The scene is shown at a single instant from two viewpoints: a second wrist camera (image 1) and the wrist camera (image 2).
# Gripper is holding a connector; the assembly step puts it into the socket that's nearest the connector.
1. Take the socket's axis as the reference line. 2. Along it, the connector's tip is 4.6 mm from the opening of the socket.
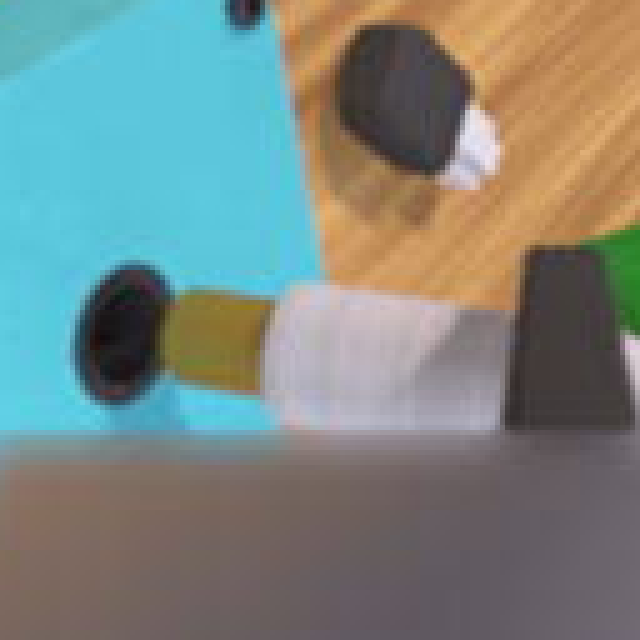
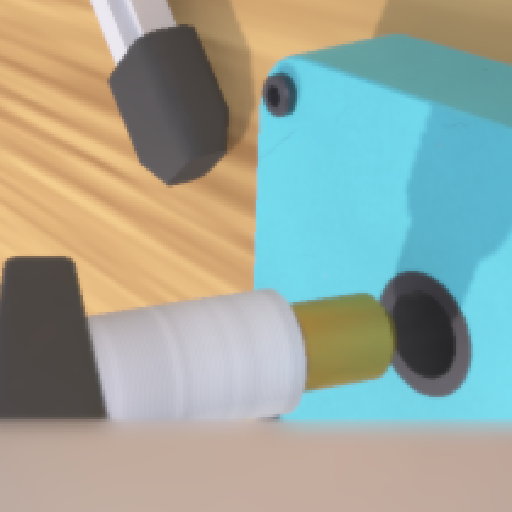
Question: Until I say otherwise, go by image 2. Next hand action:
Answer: Swing the connector's tail end 8° down in the image and 6° closer to the camera, pivoting on its tip. Move the connector 1.7 mm down in the image and 1.8 mm closer to the camera. Then slide it straight in.
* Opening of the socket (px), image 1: (127, 335)
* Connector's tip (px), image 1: (176, 333)
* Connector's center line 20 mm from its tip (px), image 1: (348, 361)
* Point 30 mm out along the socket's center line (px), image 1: (363, 397)
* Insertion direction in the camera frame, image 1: [-0.90, -0.22, 0.38]
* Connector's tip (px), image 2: (379, 334)
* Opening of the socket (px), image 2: (422, 334)
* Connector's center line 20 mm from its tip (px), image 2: (228, 359)
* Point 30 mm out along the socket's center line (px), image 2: (215, 402)
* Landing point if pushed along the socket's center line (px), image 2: (408, 324)
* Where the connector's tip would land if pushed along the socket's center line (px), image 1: (142, 324)
